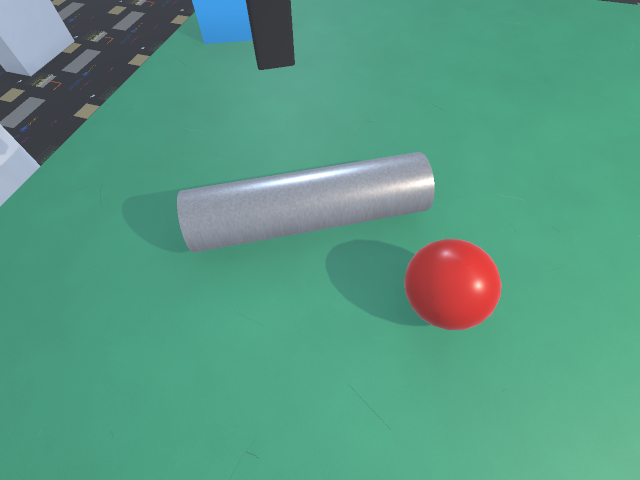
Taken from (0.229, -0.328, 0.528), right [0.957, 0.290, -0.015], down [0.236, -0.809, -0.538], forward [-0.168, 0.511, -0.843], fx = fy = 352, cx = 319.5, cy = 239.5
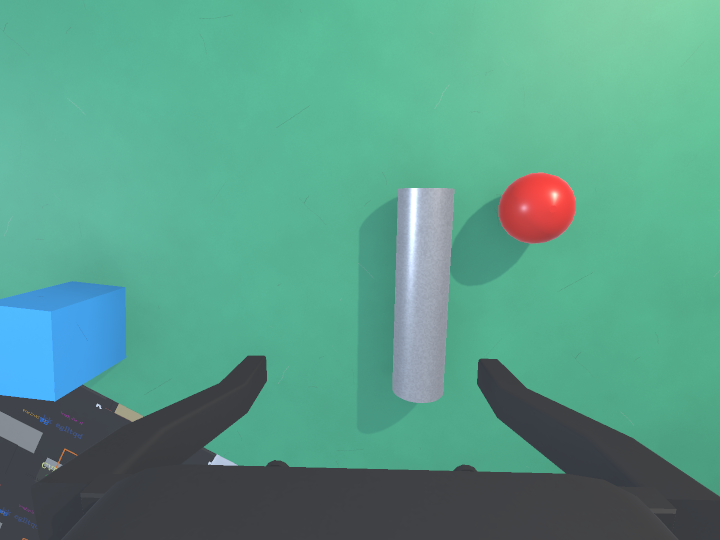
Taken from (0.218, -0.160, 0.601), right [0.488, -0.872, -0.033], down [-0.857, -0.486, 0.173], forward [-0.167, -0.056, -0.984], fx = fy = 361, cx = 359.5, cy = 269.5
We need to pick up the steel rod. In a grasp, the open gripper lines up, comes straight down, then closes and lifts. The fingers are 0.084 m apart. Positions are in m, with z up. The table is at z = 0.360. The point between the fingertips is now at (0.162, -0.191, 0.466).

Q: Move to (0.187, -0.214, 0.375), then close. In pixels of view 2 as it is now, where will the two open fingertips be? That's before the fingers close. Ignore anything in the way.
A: (355, 291) and (487, 292)

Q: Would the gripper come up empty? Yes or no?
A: No

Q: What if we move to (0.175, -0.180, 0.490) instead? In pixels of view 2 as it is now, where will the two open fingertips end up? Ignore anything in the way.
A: (233, 353) and (492, 357)

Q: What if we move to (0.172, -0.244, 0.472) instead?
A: (393, 418) and (613, 423)
